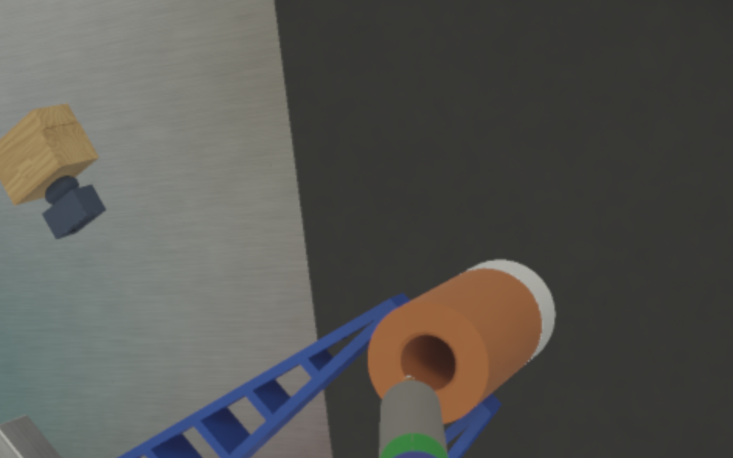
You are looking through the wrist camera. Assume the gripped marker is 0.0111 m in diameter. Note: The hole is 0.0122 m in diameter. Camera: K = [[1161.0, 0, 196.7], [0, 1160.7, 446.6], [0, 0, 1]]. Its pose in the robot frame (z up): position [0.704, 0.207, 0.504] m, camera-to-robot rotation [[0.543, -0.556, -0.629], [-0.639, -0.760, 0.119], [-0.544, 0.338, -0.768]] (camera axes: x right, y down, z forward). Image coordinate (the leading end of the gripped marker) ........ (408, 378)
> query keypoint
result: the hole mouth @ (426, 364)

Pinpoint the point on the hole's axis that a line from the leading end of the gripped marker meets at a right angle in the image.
(418, 369)
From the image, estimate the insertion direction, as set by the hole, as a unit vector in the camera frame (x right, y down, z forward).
[0.51, -0.30, 0.81]
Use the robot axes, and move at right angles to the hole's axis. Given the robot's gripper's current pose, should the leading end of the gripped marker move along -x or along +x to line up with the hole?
+x
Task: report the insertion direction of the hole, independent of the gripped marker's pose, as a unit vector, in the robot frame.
[-0.06, -0.01, -1.00]
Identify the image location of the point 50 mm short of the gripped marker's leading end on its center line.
(412, 452)
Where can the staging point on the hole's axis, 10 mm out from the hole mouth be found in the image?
(408, 376)
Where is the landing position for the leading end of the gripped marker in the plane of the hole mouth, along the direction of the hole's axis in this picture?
(416, 372)
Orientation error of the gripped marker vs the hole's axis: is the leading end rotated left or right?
Left
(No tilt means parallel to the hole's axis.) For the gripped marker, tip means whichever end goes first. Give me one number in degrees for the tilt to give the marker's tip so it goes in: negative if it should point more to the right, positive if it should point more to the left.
-22°
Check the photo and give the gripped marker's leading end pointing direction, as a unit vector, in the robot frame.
[-0.34, 0.24, -0.91]
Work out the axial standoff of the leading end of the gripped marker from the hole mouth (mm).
4 mm
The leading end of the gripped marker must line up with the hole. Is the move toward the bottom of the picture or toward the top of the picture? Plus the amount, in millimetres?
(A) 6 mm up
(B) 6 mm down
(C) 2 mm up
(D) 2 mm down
C
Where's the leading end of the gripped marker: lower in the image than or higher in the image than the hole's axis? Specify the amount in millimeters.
Lower, 2 mm
